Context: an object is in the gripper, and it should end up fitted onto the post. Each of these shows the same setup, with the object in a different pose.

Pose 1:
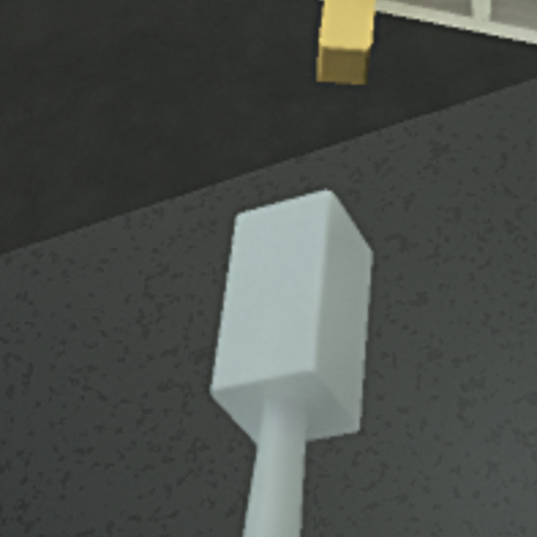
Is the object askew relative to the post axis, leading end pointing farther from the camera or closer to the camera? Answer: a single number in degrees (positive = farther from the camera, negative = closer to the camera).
-2
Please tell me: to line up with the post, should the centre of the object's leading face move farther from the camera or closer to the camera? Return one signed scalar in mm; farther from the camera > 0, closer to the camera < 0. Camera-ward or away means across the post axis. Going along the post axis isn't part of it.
+0.2
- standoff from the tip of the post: 27.8 mm

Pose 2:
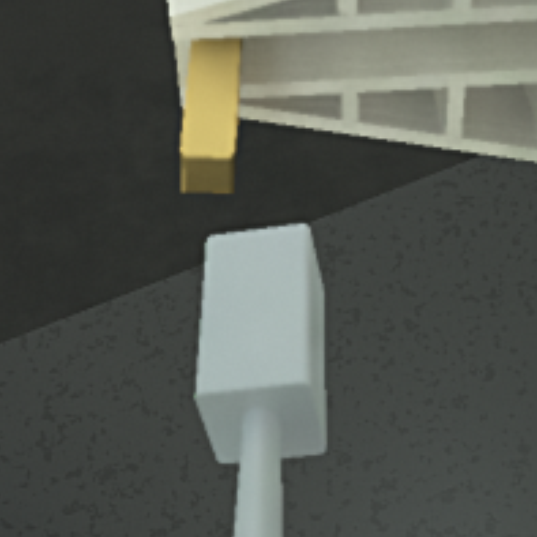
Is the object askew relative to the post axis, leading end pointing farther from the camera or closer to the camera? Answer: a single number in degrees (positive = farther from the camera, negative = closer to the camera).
0
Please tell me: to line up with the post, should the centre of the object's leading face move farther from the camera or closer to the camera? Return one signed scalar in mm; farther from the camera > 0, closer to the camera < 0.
-2.6
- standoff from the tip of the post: 11.7 mm

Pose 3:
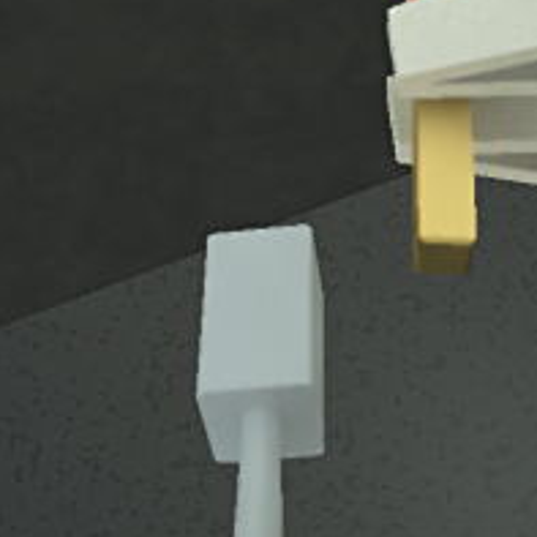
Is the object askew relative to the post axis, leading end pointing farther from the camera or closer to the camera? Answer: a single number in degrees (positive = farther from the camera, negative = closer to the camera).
+6
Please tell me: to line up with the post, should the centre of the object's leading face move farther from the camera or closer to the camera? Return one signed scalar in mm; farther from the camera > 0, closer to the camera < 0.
-0.6
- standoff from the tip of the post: 0.9 mm

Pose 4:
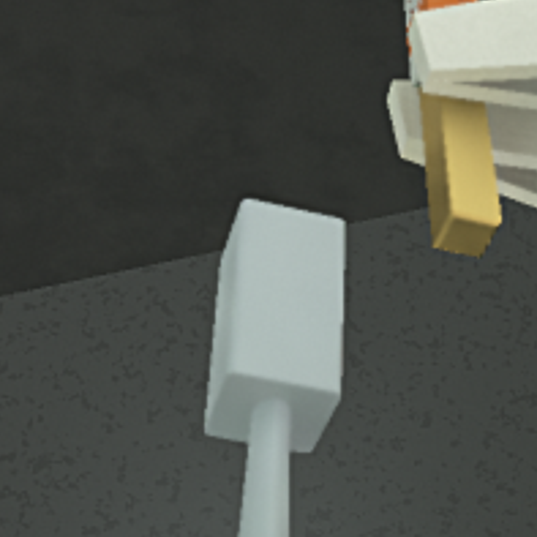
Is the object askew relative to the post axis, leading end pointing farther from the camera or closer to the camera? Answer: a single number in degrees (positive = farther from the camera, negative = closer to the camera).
-5
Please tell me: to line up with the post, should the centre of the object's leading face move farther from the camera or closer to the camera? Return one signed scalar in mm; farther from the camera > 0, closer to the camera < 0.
+9.1
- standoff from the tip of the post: 8.6 mm

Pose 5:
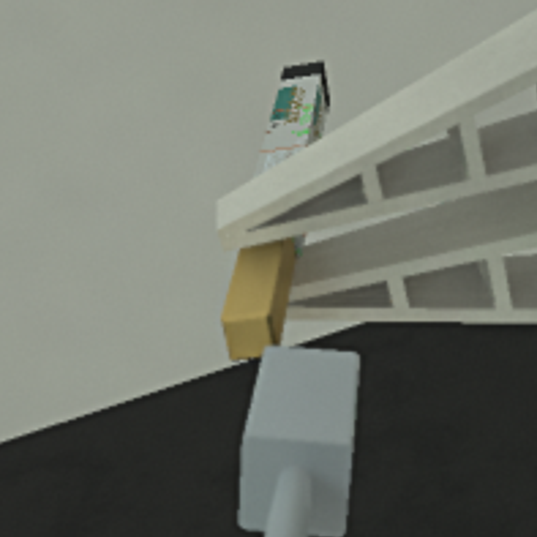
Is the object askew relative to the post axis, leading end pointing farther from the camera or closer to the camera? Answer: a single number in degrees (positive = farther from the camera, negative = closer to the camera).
+3
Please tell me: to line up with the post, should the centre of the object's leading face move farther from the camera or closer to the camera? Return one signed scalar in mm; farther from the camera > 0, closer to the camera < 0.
-2.4
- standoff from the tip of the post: 6.2 mm

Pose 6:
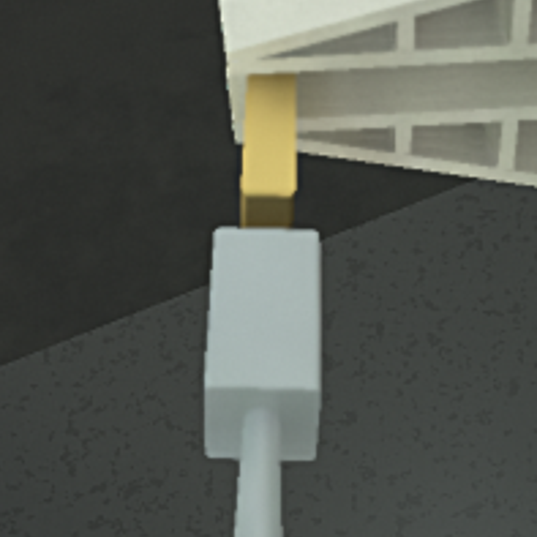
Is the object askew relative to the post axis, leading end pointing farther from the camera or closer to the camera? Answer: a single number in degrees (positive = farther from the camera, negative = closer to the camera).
0
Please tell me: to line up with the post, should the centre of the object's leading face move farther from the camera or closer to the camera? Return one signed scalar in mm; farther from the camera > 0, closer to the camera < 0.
0.0
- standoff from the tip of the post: 8.8 mm

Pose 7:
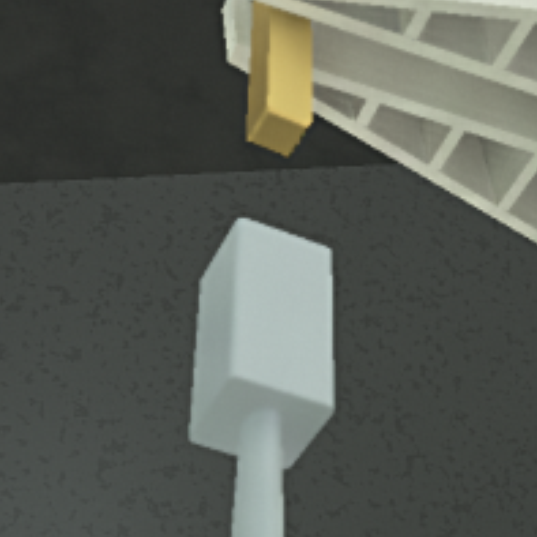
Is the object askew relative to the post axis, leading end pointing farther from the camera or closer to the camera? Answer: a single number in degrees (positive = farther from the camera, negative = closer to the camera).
0
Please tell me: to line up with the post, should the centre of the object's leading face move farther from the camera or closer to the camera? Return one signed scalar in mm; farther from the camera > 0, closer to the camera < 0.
+2.8
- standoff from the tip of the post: 26.6 mm
